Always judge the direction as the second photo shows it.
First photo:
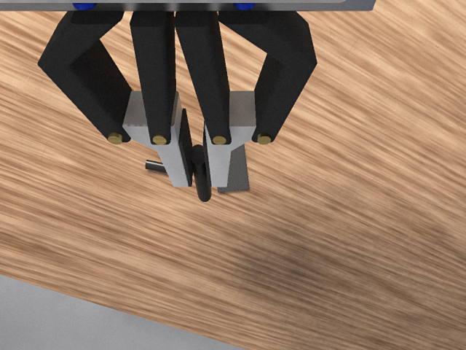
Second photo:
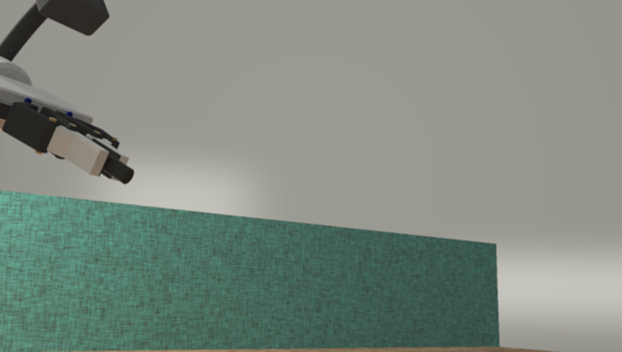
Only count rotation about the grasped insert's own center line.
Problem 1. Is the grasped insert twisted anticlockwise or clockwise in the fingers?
clockwise
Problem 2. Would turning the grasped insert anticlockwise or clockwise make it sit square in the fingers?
anticlockwise
